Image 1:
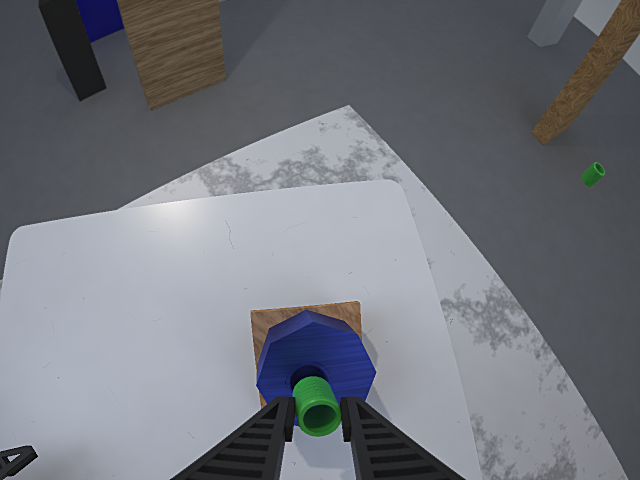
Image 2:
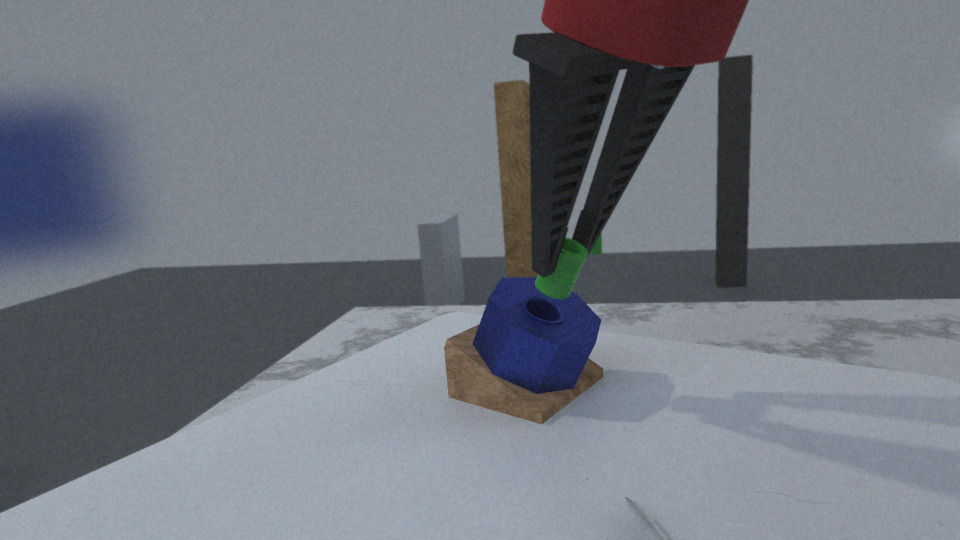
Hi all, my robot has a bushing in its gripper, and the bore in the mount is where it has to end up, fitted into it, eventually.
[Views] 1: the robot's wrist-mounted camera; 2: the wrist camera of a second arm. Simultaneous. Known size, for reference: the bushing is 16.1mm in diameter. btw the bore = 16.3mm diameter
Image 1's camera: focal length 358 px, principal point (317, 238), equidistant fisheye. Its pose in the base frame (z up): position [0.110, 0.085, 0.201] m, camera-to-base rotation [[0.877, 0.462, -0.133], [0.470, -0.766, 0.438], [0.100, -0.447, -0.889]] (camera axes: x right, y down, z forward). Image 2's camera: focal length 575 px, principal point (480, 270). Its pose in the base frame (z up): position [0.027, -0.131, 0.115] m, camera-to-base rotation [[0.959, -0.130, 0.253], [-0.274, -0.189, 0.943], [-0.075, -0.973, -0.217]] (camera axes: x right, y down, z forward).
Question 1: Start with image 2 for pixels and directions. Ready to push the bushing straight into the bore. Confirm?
Yes. It's lined up and straight, so push it straight in.
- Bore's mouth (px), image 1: (308, 383)
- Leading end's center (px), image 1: (312, 394)
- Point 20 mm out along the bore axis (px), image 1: (315, 403)
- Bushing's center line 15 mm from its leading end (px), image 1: (317, 410)
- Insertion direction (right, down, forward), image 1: [-0.15, 0.00, 0.99]
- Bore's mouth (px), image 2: (543, 309)
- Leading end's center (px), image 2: (552, 288)
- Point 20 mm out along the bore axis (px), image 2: (559, 271)
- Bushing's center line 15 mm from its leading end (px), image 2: (564, 259)
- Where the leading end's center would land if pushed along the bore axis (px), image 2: (543, 309)
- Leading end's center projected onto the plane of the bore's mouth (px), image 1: (308, 383)
